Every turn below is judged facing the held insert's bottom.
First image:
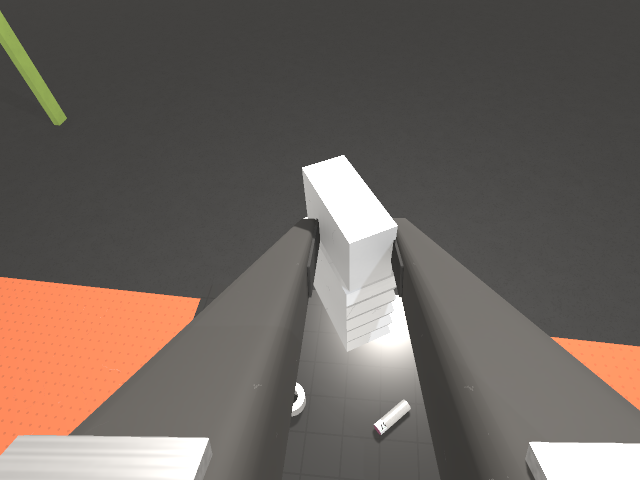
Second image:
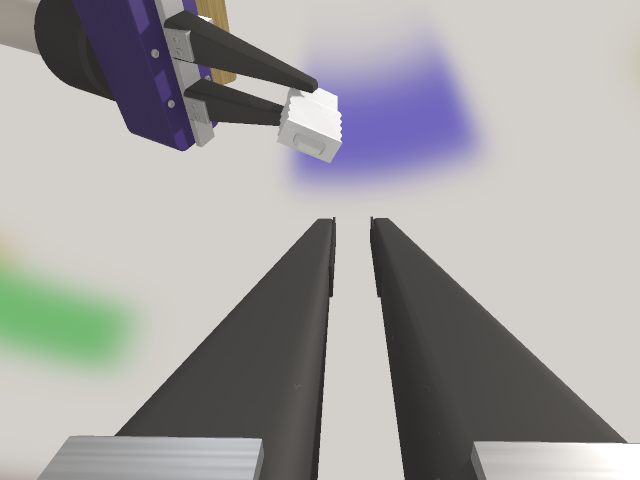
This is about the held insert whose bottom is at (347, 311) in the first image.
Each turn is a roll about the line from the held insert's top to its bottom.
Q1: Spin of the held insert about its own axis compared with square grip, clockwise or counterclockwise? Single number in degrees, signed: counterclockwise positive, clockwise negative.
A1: -25

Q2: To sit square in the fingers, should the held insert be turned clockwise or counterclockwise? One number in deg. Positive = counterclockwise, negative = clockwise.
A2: 25
